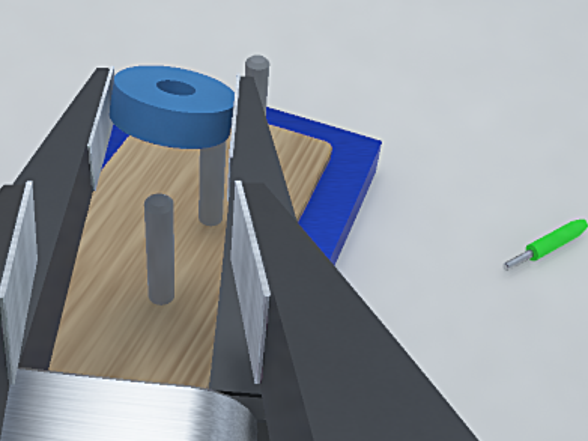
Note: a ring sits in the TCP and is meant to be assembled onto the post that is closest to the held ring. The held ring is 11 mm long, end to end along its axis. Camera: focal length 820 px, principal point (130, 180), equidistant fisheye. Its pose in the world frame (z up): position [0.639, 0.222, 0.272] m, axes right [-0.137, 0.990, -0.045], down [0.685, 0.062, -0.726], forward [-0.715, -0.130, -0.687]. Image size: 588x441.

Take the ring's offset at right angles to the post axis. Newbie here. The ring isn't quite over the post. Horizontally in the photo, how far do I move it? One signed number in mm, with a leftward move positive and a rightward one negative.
+4 mm

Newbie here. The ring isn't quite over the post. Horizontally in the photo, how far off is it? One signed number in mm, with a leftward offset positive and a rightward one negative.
-4 mm

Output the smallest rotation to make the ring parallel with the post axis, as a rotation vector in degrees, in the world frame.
[9, 17, 0]

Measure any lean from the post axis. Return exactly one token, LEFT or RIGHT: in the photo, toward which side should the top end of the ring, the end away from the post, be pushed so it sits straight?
LEFT

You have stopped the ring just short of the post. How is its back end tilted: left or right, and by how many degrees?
Right, 11°

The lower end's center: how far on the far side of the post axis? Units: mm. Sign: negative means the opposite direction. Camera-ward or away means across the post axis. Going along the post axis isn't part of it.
0

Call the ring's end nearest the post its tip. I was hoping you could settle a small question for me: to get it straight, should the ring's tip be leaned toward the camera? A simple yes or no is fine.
No

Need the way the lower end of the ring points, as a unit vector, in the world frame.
[0.30, -0.15, -0.94]

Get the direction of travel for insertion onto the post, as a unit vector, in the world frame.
[0.00, 0.00, -1.00]

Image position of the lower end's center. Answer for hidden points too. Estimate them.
(169, 122)

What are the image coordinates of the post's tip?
(158, 199)

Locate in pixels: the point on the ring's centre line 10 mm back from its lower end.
(175, 92)

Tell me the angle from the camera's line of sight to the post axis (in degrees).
45

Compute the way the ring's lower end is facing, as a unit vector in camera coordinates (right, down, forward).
[-0.15, 0.88, 0.45]

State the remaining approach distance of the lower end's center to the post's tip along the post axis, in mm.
34 mm

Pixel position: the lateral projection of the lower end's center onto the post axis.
(156, 121)

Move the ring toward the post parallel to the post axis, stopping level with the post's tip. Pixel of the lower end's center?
(171, 200)
